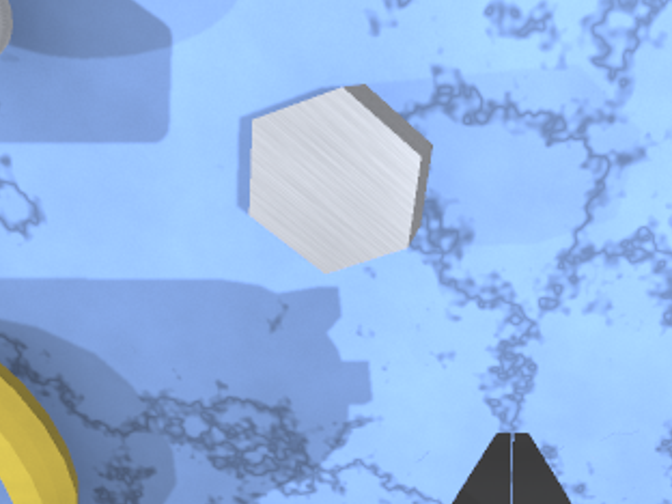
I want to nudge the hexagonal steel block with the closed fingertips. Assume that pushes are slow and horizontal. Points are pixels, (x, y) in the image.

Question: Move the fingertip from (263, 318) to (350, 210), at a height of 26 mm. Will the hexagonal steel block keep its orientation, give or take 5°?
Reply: No
